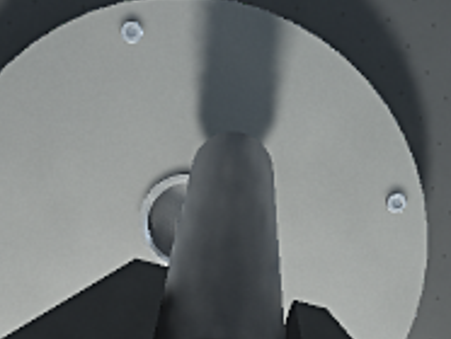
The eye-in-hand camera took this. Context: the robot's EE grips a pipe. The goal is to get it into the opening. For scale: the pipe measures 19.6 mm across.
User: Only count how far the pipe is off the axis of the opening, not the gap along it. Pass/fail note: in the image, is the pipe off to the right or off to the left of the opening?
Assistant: Off to the right
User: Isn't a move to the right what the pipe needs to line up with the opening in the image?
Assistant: No
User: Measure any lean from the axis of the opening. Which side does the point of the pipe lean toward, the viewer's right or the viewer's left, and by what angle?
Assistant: The viewer's right, 3°
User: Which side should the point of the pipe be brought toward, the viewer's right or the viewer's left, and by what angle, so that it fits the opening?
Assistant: The viewer's left, 3°
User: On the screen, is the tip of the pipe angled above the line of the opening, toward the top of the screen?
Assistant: Yes
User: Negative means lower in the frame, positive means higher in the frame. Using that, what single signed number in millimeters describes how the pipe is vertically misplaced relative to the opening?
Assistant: +14.0 mm
